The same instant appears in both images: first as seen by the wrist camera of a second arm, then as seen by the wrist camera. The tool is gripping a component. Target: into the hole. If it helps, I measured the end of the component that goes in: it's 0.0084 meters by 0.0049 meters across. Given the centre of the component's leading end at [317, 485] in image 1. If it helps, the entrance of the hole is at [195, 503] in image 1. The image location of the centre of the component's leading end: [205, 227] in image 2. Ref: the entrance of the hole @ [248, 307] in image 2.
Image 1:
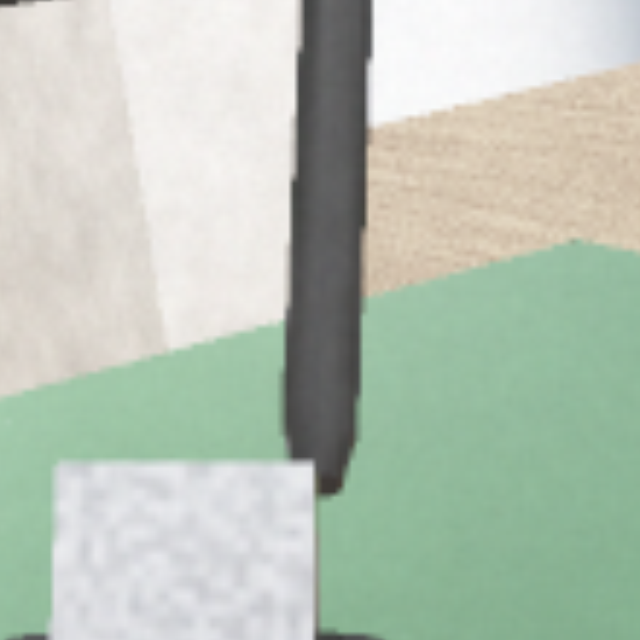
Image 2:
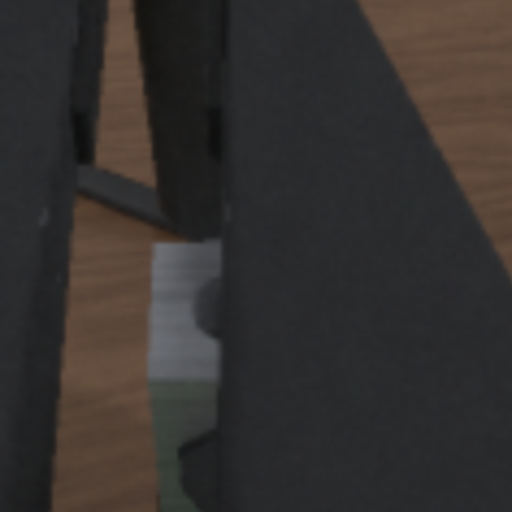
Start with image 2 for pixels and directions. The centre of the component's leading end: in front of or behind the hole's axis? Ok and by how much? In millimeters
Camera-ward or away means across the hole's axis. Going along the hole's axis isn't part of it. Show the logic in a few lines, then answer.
Image 2: leading end at [205, 227], hole at [248, 307]
Image 1: leading end at [317, 485], hole at [195, 503]
Let g be the gap along the axis, d the offset away from image 2's camera, and s the offset to the right in image 2
s ≈ -3.7 mm
In image 2 it looks 7.6 mm out along the axis: 0.57 g + 0.82 d + 0.01 s = 7.6
In image 1 it looks 1.3 mm out along the axis: 0.97 g + 0.26 s = 1.3
Solving: g = 2.3 mm, d = 7.7 mm
Answer: 7.7 mm behind
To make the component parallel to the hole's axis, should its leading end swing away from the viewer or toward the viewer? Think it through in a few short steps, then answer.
If it were straight, the component would be seen about 37° from end-on
It's seen about 39° from end-on
Its tail end leans 39 - 37 = 2° away from the viewer, so its leading end points toward the viewer
Answer: Away
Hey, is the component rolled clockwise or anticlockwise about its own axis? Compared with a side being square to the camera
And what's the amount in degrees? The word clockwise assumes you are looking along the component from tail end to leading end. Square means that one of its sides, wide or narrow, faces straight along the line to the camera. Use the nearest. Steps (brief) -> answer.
Across its leading end, its midline runs from [179, 228] to [230, 226]
Square to the camera, that would run from [179, 230] to [230, 224]
So it's rolled about 6° clockwise
Answer: 6° clockwise
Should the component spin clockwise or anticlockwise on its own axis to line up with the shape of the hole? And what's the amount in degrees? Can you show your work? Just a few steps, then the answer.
Across its leading end, its midline runs from [179, 228] to [230, 226]
Matched to the hole, that would run from [179, 228] to [230, 226]
So it's rolled about 0°
Answer: 0°
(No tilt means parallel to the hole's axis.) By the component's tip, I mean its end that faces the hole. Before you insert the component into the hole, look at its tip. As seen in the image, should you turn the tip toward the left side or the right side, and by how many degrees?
The left side, 2 degrees
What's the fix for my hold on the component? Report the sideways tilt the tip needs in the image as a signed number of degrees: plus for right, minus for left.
-2°
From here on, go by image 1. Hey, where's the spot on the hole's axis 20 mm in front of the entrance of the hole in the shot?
[201, 202]
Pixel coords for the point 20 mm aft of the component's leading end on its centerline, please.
[329, 197]
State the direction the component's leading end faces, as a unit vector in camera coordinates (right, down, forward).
[-0.03, 0.95, -0.32]
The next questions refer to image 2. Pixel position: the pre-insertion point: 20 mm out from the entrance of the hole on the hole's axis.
[241, 170]
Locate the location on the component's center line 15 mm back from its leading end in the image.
[193, 121]
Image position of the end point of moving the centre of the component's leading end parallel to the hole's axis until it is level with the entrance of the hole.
[206, 242]
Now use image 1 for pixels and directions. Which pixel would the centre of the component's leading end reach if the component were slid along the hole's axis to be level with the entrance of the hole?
[317, 520]
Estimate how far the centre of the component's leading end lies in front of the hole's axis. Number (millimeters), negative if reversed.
-3.8
